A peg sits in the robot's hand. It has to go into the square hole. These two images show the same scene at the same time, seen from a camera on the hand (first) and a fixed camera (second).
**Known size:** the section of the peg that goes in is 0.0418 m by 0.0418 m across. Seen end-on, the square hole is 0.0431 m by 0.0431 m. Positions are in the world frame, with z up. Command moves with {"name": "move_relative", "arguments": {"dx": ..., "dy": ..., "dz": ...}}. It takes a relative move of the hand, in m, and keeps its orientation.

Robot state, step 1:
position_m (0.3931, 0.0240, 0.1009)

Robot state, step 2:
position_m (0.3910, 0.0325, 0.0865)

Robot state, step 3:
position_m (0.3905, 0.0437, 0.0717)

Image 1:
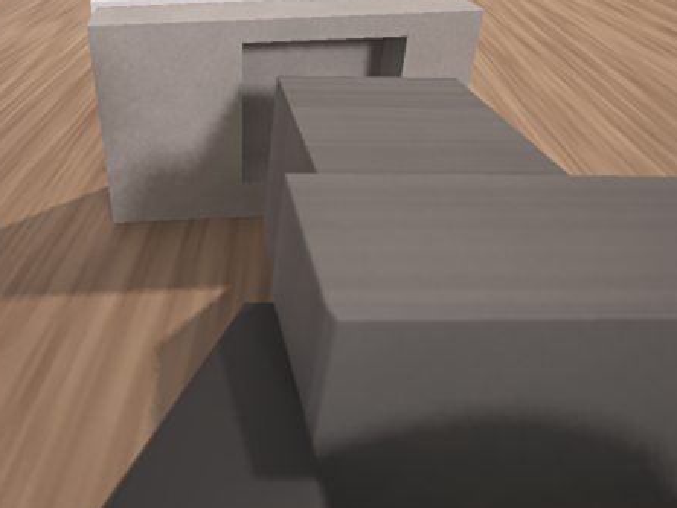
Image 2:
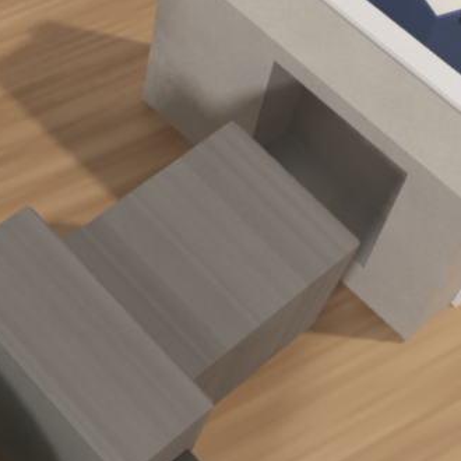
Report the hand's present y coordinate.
0.0437
